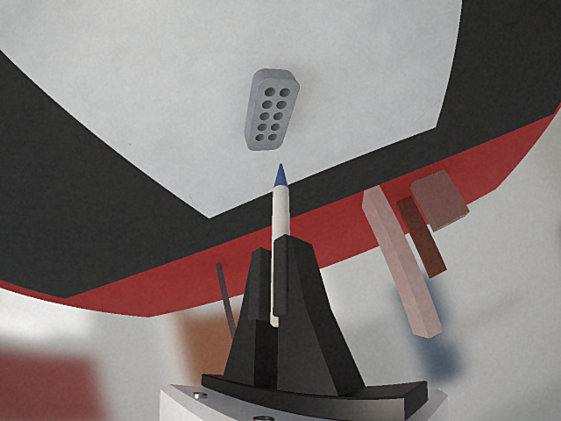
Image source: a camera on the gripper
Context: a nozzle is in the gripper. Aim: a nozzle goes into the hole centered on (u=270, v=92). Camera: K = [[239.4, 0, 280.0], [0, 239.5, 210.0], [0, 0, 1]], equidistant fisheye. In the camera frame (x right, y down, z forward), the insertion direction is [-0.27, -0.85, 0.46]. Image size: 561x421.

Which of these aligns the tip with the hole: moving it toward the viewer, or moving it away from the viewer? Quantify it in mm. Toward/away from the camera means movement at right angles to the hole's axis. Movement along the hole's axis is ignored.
16.2 mm away

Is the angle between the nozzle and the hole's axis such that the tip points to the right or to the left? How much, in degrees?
13 degrees right

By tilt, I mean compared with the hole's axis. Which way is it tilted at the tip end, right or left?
right

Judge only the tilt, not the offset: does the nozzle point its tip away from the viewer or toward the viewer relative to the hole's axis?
Away

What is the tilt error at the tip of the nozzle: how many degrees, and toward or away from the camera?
11° away from the camera

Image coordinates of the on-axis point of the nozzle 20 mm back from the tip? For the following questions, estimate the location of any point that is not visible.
x=280, y=196

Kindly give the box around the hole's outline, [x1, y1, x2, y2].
[264, 87, 275, 96]

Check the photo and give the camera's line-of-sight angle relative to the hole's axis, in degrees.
35

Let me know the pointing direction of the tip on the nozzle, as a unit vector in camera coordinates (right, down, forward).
[0.00, -0.82, 0.57]

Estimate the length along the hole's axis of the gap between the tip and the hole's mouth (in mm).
82.7

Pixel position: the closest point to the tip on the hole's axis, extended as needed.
x=306, y=173

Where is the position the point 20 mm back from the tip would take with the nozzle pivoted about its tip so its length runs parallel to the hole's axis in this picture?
x=293, y=197

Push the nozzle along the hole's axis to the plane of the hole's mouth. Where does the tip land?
x=249, y=81
